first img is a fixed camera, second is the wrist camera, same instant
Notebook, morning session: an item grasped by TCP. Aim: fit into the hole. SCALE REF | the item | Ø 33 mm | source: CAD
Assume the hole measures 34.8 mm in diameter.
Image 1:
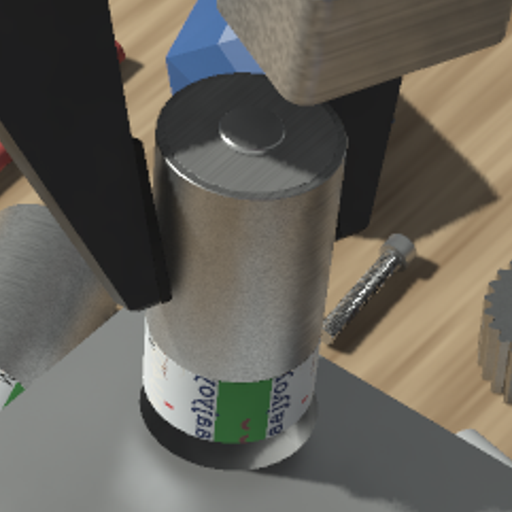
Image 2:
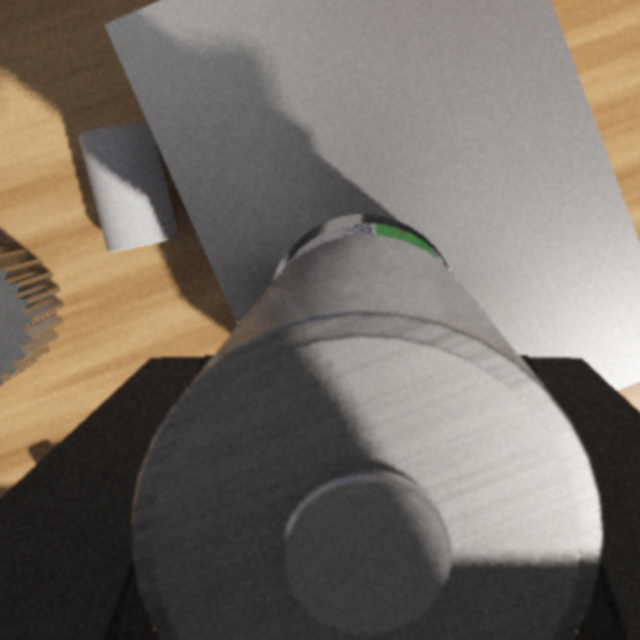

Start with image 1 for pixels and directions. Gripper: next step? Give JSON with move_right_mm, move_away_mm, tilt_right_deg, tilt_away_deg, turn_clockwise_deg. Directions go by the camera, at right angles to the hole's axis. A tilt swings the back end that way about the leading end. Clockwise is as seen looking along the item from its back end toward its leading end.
{"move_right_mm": 0.4, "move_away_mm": 0.3, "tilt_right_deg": 0, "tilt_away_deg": 0, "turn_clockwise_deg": 0}
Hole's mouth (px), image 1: (228, 403)
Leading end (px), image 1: (228, 380)
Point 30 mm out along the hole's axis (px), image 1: (238, 291)
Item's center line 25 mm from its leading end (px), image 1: (237, 286)
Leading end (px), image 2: (366, 318)
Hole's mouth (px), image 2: (363, 308)
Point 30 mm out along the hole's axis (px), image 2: (362, 364)
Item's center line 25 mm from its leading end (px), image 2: (366, 368)
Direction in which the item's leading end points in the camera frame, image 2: [0.00, -0.10, 0.99]
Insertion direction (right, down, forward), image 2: [0.00, -0.10, 0.99]
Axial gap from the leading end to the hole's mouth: 7 mm
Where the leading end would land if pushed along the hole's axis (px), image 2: (366, 308)
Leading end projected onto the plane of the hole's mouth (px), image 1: (226, 404)
